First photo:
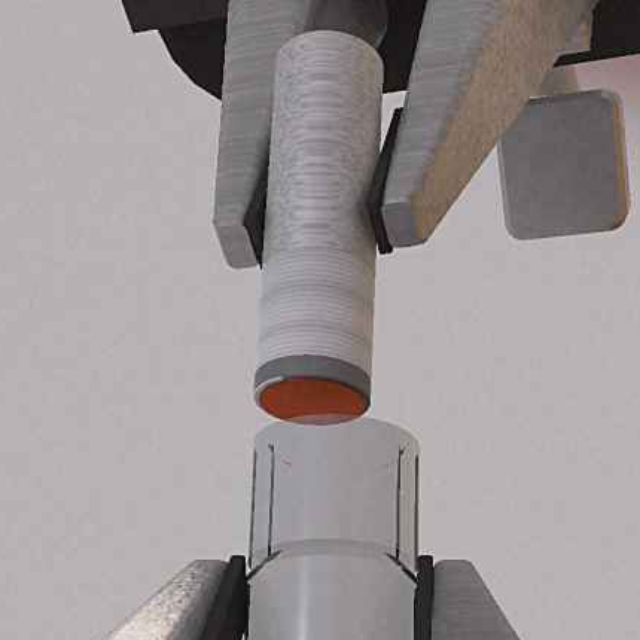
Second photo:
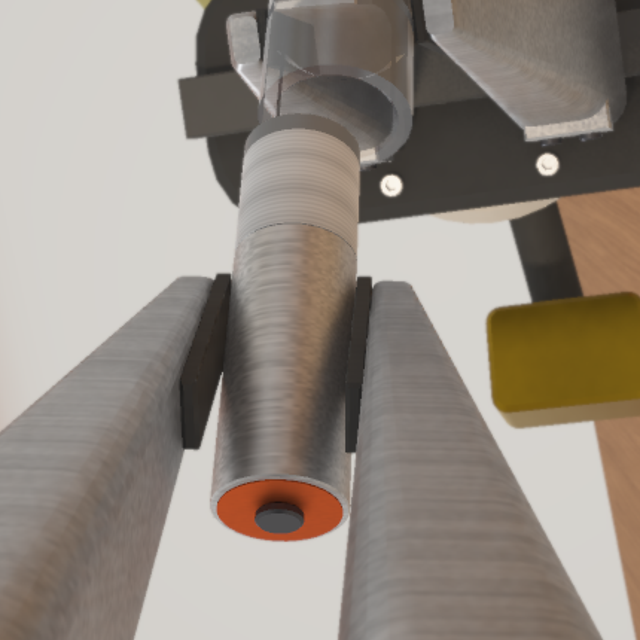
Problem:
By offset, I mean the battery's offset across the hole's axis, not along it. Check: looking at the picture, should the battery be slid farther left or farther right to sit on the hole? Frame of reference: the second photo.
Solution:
Farther right

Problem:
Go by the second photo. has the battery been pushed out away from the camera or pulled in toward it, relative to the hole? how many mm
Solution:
pulled in toward the camera, 1.0 mm

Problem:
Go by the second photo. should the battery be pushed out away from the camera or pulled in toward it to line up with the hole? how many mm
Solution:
pushed out away from the camera, 1.0 mm

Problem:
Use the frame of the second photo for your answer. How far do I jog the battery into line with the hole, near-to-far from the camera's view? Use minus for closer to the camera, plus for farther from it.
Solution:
+1.0 mm
